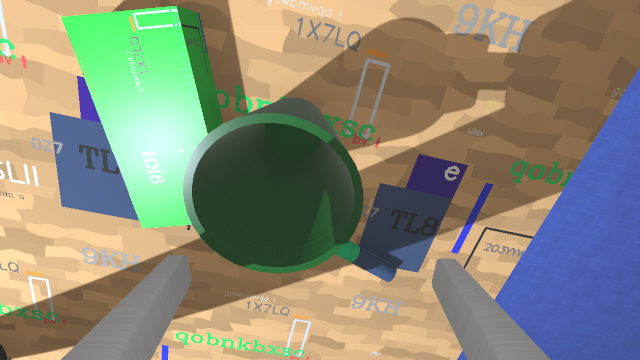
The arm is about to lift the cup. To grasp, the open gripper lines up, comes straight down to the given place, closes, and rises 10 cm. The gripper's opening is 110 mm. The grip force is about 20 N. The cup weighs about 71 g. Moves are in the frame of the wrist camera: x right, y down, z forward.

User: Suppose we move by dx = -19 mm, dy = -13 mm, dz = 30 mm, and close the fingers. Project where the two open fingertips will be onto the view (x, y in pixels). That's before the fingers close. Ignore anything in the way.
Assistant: (178, 228) and (378, 231)

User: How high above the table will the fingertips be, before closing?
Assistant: 79 mm

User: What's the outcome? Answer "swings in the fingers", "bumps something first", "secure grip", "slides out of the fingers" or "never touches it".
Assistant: slides out of the fingers

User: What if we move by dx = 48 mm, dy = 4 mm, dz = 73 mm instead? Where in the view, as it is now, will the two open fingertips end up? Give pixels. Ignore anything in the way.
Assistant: (305, 242) and (462, 244)

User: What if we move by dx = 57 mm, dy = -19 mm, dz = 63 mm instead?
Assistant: (317, 210) and (482, 213)

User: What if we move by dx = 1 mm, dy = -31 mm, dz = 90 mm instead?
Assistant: (243, 190) and (388, 193)

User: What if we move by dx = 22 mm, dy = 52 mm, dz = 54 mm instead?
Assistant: (263, 325) and (436, 326)
